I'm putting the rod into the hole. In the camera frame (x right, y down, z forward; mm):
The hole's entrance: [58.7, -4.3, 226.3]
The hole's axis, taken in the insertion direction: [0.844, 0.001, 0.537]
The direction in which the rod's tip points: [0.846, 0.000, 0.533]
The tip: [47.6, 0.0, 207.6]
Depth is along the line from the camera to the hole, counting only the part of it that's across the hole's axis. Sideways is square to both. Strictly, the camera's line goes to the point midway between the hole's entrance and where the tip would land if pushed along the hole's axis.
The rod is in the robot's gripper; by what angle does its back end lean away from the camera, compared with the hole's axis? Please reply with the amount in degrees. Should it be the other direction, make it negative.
0
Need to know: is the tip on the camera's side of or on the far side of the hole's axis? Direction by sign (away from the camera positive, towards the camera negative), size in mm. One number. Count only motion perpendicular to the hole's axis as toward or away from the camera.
-10
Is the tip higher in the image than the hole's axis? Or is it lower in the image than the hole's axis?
Lower
